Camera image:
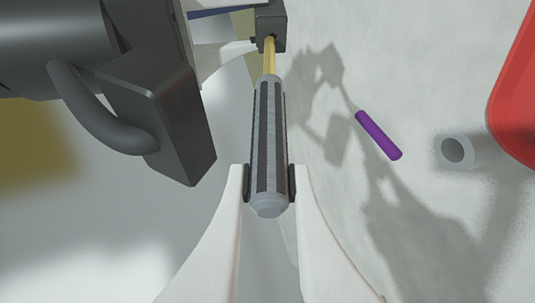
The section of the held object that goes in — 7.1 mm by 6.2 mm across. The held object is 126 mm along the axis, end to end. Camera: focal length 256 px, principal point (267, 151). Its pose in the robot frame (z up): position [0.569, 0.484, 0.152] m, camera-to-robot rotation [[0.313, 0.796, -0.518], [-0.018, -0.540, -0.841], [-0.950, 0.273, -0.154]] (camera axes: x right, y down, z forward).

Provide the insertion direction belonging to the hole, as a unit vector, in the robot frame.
[-0.96, -0.12, -0.25]
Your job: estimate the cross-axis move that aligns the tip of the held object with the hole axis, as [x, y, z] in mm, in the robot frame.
[0.7, -1.6, -2.0]
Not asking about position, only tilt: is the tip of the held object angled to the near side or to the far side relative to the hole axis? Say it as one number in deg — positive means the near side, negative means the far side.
0
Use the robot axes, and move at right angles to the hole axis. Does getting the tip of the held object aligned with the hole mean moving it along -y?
Yes
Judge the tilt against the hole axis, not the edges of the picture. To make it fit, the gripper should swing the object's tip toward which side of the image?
Left
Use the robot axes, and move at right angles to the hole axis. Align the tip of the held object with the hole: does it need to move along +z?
No
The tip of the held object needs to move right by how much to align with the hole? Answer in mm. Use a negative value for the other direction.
+1.9
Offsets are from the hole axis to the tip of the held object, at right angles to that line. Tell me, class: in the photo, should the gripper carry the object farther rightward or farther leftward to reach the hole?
It should carry it farther rightward.
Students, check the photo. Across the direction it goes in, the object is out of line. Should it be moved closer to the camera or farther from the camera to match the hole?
Farther
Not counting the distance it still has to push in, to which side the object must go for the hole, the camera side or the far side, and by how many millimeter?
To the far side, 1.8 mm.
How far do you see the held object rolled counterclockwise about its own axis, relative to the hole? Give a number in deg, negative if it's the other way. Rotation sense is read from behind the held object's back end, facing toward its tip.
+15
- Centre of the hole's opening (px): (272, 39)
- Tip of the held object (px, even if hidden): (269, 40)
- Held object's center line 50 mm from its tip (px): (269, 85)
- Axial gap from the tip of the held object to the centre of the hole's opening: 4.3 mm
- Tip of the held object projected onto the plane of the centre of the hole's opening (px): (269, 37)
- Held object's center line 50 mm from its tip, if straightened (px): (275, 84)
